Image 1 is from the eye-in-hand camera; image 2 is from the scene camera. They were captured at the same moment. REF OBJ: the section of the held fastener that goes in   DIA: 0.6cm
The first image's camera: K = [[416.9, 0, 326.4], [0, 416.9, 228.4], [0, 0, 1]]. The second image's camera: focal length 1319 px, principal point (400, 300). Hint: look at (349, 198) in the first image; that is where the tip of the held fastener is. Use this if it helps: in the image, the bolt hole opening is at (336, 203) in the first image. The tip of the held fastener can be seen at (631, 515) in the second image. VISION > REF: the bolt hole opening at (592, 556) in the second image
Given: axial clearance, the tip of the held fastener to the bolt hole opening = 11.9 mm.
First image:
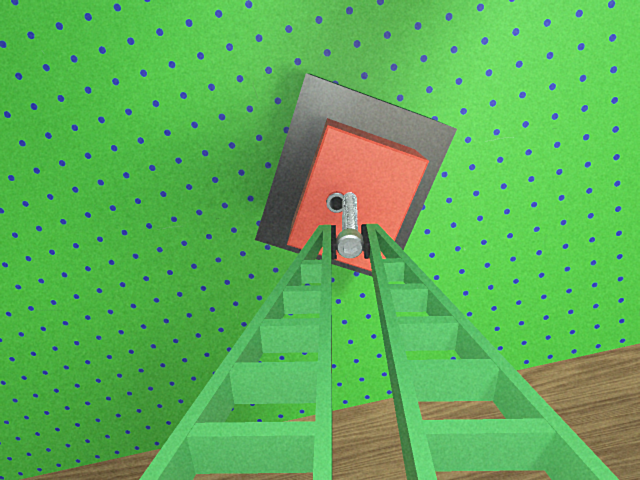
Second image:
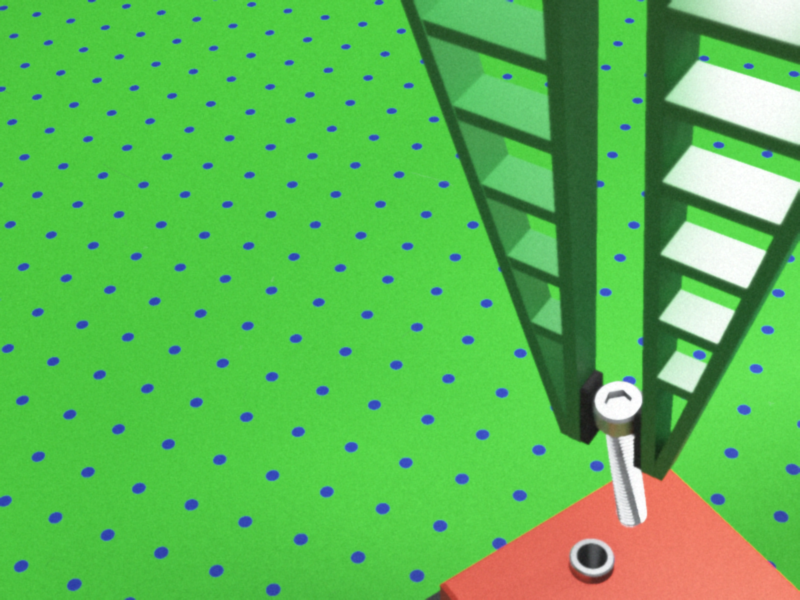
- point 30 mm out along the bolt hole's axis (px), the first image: (338, 225)
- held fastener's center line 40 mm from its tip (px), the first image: (349, 247)
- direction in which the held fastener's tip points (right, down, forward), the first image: [0.05, -0.48, 0.88]
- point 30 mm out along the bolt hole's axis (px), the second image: (598, 466)
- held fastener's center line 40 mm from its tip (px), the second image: (618, 400)
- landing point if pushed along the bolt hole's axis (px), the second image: (627, 549)
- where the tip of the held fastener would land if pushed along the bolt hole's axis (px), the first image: (348, 190)
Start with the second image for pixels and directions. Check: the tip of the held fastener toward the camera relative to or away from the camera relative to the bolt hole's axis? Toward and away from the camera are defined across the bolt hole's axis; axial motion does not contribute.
away
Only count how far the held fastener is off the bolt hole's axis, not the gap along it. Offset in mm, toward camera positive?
-2.9 mm
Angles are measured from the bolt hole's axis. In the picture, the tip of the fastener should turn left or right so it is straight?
left
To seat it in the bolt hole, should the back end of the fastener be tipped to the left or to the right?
right
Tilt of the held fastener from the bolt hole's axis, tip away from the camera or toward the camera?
away
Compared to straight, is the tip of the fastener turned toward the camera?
No
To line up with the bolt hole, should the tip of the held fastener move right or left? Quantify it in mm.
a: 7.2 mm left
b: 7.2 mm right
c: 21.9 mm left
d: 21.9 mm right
a
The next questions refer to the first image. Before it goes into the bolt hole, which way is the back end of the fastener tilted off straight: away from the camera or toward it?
The back end is tilted 8° away from the camera.
